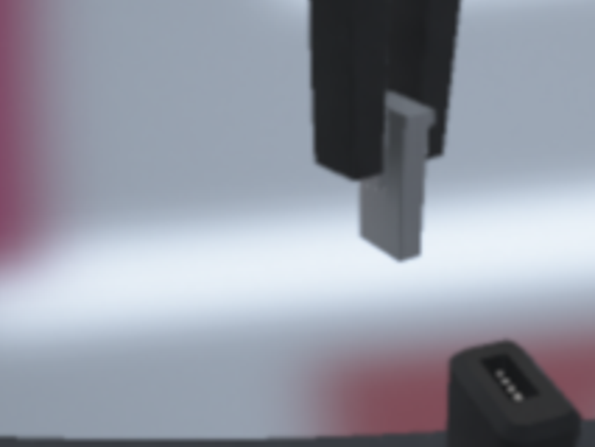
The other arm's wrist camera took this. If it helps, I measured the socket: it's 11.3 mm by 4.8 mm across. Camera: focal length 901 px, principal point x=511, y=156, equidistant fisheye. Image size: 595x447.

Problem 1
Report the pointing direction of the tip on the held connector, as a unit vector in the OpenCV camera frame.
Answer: [-0.08, 0.93, 0.34]
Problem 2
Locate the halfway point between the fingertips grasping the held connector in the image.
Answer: x=380, y=158
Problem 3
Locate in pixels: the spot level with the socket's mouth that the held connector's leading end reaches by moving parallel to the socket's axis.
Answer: x=388, y=309
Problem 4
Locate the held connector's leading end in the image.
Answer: x=389, y=247
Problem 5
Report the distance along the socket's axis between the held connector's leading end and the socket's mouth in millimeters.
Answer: 11 mm
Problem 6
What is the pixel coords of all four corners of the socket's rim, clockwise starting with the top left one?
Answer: x=477, y=359, x=506, y=352, x=542, y=394, x=511, y=402
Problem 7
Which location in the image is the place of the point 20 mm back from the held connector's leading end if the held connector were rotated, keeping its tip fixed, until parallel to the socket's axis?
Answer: x=390, y=126
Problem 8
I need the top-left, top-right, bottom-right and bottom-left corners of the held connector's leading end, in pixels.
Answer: x=357, y=237, x=380, y=231, x=422, y=257, x=398, y=264
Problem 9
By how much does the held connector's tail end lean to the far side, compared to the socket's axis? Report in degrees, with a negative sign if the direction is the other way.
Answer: 2
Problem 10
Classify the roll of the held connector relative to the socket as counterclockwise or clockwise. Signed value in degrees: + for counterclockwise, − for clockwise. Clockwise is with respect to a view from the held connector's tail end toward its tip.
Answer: 17
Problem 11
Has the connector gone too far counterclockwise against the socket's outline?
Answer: Yes
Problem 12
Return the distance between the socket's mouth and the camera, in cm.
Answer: 13.2 cm
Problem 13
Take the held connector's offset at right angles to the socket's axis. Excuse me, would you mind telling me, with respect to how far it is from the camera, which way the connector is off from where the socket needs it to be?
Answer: Too far from the camera
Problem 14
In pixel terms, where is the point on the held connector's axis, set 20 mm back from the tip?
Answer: x=394, y=125
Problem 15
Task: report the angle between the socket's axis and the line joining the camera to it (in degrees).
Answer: 54°
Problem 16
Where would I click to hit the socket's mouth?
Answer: x=509, y=376
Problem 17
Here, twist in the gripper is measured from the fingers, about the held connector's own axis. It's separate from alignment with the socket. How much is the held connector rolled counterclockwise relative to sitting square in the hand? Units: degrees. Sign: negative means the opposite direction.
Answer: -6
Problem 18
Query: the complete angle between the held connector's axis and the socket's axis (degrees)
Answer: 2°
